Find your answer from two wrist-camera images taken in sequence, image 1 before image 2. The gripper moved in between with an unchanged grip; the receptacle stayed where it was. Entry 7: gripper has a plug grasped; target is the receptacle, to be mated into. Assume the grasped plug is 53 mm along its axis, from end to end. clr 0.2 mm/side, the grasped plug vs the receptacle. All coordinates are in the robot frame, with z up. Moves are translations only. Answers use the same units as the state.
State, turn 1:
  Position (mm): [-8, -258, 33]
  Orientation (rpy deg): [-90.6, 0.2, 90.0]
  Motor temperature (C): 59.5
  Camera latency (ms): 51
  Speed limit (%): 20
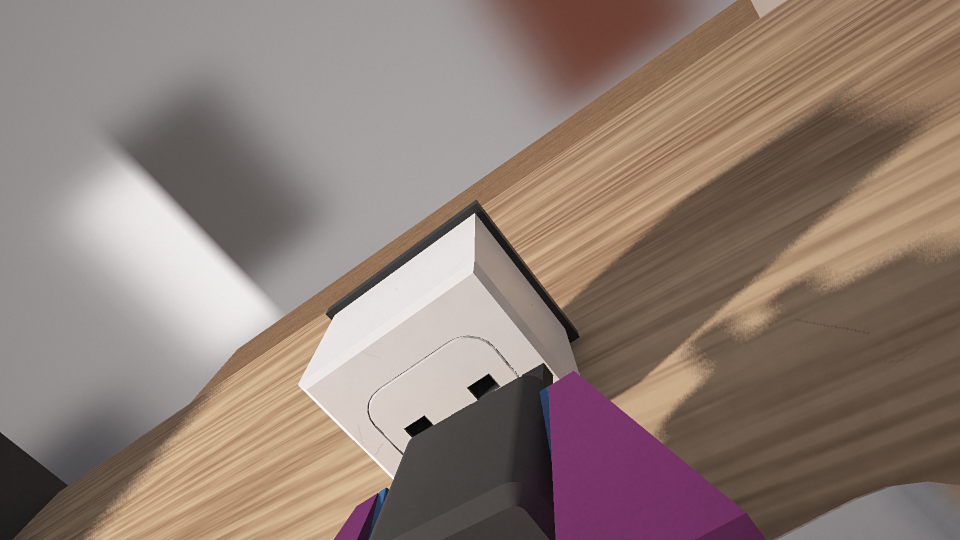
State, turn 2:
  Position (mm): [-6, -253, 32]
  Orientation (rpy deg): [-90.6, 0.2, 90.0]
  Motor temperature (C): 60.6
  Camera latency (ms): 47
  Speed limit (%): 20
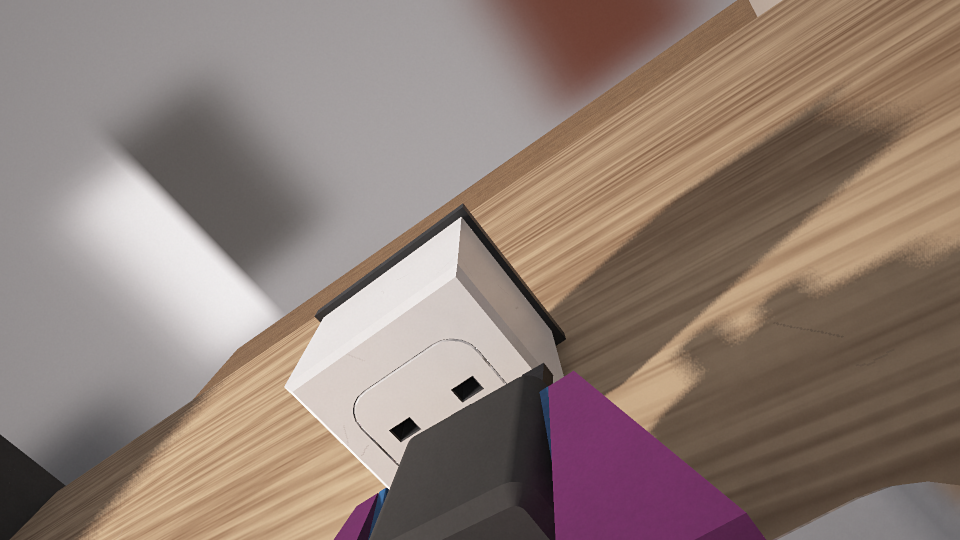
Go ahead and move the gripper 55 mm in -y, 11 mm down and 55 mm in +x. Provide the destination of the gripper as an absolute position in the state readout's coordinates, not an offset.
[49, -308, 21]
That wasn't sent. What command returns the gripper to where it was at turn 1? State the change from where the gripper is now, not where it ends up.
[-2, -5, 1]
